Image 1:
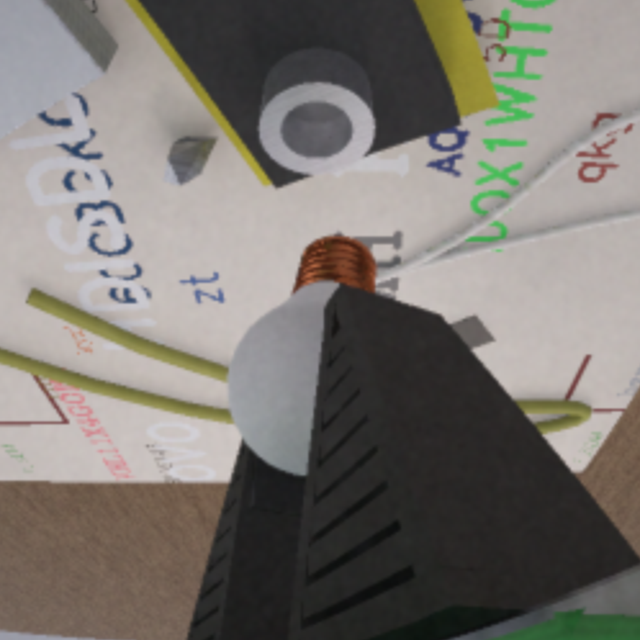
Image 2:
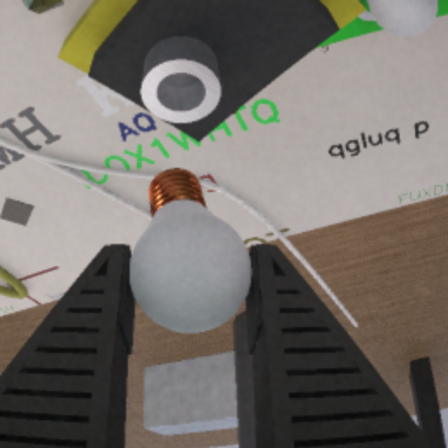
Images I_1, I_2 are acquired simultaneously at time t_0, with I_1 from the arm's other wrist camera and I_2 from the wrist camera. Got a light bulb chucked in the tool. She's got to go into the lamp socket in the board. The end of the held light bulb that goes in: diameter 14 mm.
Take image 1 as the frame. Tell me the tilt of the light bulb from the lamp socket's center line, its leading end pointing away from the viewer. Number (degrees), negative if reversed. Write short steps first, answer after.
If it were straight, the light bulb would be seen about 47° from end-on
It's seen about 36° from end-on
Its back end leans 47 - 36 = 11° toward the viewer, so its leading end points away from the viewer
Answer: 11
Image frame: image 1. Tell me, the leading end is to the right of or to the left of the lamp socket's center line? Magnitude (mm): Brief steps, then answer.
Leading end at (338, 265), lamp socket at (316, 130)
Gap along the axis ≈ 35.9 mm
Pushed straight in, it lands at (335, 144)
Its miss has a component of 18.5 px to the right
Scale that way ≈ 4.73 px/mm
Offset = 18.5 / 4.73 = 3.9 mm
Answer: right, 3.9 mm
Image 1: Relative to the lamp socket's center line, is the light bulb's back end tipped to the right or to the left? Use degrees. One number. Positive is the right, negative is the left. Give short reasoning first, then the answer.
Leading end at (338, 265)
30 mm back along its center line: (316, 387)
If it were straight, that would be at (342, 412)
The difference has a component of 25.6 px to the left
At about 6.76 px/mm, that's 25.6 / 6.76 = 3.8 mm
Its back end leans asin(3.8 / 30) = 7° that way, so its leading end points to the right
Answer: -7
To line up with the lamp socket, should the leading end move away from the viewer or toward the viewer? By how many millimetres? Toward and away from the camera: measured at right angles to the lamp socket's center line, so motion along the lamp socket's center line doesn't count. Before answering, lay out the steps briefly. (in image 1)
Image 1: leading end at (338, 265), lamp socket at (316, 130)
Image 2: leading end at (174, 188), lamp socket at (180, 92)
Let g be the gap along the axis, d the offset away from image 1's camera, and s the offset to the right in image 1
s ≈ 3.9 mm
In image 1 it looks 23.8 mm out along the axis: 0.58 g + 0.81 d - 0.02 s = 23.8
In image 2 it looks -1.6 mm across the axis (right is positive): -0.9 d + 0.43 s = -1.6
Solving: g = 36.1 mm, d = 3.6 mm
Answer: toward, 3.6 mm
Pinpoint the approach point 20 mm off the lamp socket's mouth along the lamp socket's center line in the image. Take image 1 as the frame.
(316, 191)
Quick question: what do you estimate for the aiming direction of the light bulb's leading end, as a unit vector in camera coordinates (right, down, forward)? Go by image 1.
[0.11, -0.73, 0.68]
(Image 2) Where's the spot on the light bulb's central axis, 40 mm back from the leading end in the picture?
(197, 308)
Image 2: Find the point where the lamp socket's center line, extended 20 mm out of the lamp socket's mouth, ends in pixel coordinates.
(180, 134)
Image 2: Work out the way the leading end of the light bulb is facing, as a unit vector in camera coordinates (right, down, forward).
[-0.14, -0.74, 0.66]
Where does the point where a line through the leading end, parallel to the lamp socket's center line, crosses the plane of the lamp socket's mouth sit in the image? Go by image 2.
(175, 105)
